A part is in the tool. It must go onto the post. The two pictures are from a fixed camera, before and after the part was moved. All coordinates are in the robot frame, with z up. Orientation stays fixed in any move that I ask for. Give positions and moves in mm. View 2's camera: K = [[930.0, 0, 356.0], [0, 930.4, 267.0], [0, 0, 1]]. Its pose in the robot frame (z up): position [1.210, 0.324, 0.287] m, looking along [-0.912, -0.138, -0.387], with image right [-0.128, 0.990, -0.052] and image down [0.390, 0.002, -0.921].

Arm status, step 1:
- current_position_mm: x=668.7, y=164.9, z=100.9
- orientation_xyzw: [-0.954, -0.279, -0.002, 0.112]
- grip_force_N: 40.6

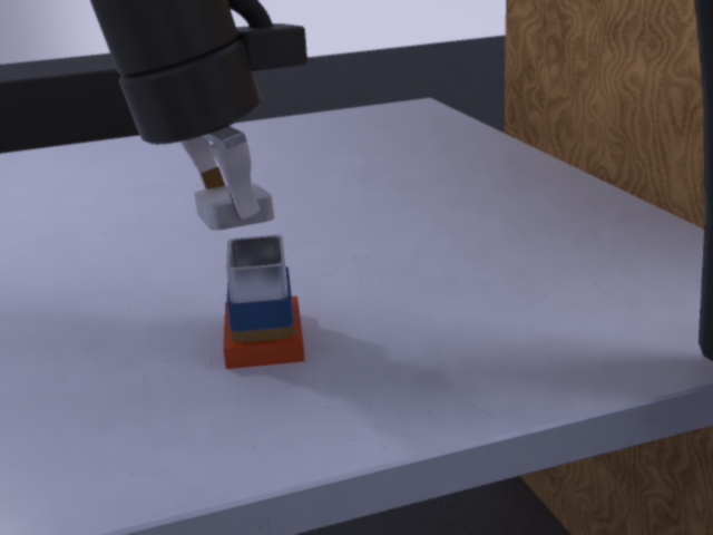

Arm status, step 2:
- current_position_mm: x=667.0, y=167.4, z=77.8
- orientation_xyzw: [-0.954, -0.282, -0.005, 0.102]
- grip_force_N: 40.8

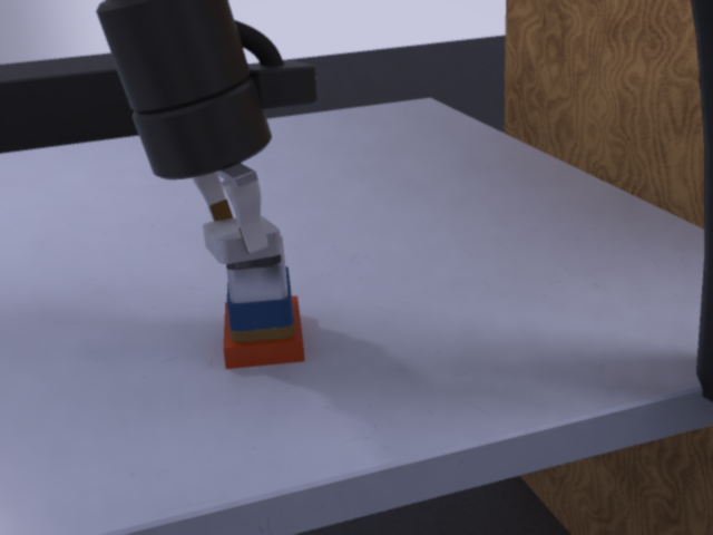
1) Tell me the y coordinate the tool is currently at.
167.4

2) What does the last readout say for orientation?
[-0.954, -0.282, -0.005, 0.102]

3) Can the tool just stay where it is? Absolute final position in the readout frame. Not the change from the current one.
x=667.0, y=167.4, z=77.8
